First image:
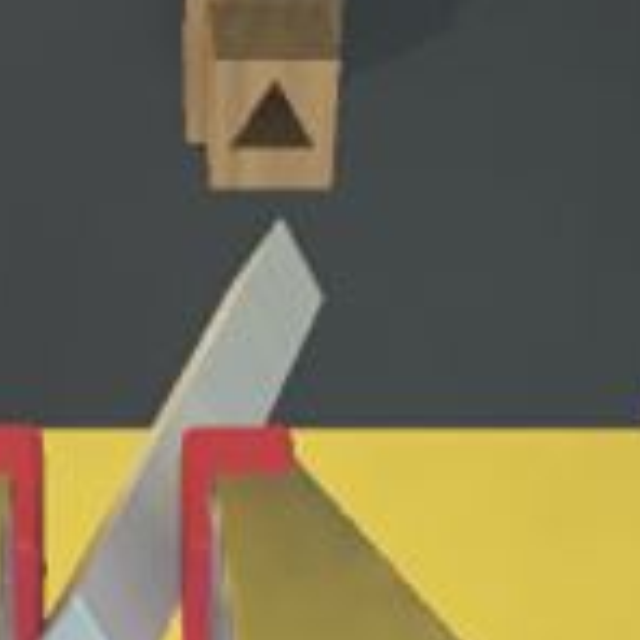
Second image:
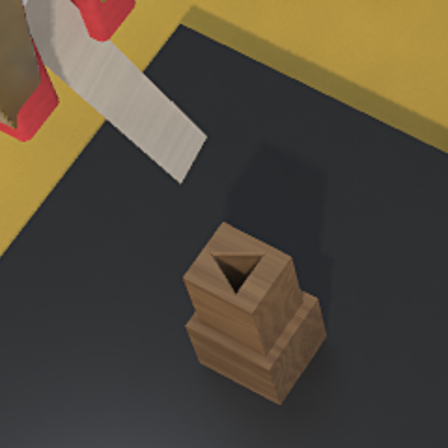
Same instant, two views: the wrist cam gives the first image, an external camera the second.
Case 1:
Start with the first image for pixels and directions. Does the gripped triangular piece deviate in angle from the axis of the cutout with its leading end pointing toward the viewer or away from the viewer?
away

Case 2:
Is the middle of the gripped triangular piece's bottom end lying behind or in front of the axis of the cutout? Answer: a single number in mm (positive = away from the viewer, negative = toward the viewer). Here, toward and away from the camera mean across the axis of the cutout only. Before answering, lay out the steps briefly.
The first image: leading end at (279, 265), cutout at (273, 125)
The second image: leading end at (181, 154), cutout at (237, 267)
Let g be the gap along the axis, d the offset away from the first image's camera, and s the offset to the right in the first image
s ≈ -1.6 mm
In the first image it looks 12.4 mm out along the axis: 0.38 g + 0.92 d + 0.01 s = 12.4
In the second image it looks 19.3 mm out along the axis: 0.5 g - 0.53 d + 0.69 s = 19.3
Solving: g = 38.3 mm, d = -2.3 mm
=> -2.3

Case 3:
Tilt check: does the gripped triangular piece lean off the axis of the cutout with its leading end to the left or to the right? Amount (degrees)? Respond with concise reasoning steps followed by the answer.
Leading end at (279, 265)
50 mm back along its center line: (128, 553)
If it were straight, that would be at (325, 574)
The difference has a component of 191.2 px to the left
At about 14.01 px/mm, that's 191.2 / 14.01 = 13.6 mm
Its rear end leans asin(13.6 / 50) = 16° that way, so its leading end points to the right
=> 16° right

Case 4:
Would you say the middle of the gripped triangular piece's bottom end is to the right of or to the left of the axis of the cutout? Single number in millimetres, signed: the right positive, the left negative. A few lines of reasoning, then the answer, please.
Leading end at (279, 265), cutout at (273, 125)
Gap along the axis ≈ 38.3 mm
Pushed straight in, it lands at (255, 106)
Its miss has a component of 15.1 px to the left
Scale that way ≈ 9.46 px/mm
Offset = 15.1 / 9.46 = 1.6 mm
=> -1.6
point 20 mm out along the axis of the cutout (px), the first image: (286, 203)
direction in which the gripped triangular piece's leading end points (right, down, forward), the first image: [0.28, -0.51, 0.81]
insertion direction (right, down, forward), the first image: [0.00, -0.54, 0.84]
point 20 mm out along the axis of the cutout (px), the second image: (219, 209)
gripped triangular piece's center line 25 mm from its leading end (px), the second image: (123, 100)
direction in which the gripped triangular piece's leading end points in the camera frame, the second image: [0.15, 0.15, 0.98]
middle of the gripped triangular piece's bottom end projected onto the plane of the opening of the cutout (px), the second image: (220, 270)
